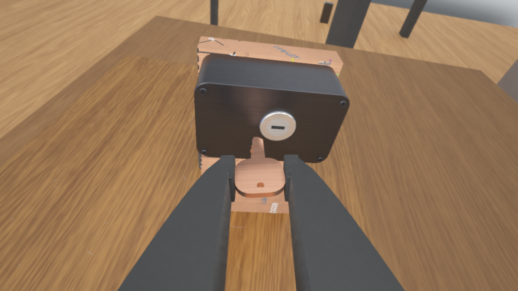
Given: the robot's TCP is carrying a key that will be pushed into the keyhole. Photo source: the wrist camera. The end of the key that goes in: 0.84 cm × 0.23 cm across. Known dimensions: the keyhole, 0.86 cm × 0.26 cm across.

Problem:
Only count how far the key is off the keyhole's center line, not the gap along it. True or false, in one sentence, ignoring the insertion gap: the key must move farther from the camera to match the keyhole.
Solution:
False, it must not move farther from the camera.
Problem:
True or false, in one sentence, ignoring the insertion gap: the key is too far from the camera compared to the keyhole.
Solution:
True, it is too far from the camera.
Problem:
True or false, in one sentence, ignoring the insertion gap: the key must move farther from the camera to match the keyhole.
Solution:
False, it must not move farther from the camera.
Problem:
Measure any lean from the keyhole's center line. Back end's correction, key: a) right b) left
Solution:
b
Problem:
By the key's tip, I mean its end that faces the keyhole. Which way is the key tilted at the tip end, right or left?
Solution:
Left
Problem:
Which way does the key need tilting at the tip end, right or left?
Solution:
Right
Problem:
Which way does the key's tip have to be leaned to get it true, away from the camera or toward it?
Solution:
Toward
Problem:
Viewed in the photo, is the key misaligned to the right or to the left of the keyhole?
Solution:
Left
